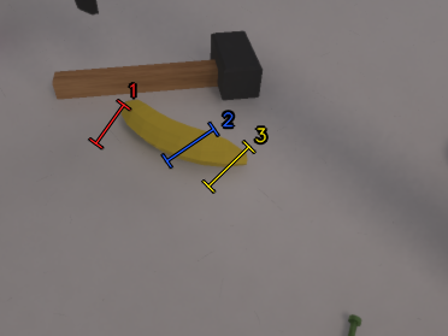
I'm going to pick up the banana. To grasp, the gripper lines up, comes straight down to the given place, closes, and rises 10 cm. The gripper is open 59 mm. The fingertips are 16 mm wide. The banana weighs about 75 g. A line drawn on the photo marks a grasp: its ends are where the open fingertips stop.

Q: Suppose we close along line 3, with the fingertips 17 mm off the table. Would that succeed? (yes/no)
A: no
